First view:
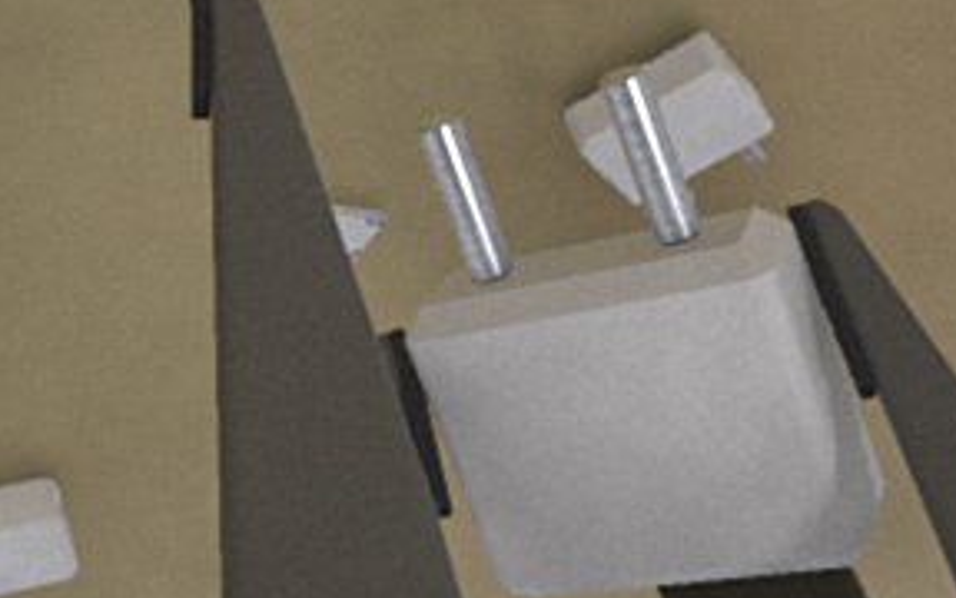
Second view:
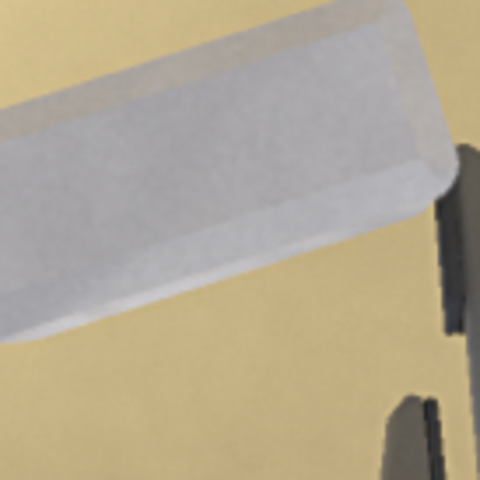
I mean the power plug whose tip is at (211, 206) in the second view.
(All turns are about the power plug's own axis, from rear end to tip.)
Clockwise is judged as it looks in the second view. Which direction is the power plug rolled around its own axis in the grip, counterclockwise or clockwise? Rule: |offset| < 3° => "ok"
Counterclockwise
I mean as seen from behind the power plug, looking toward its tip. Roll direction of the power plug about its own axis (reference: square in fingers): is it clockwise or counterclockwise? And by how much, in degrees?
Counterclockwise, 17°
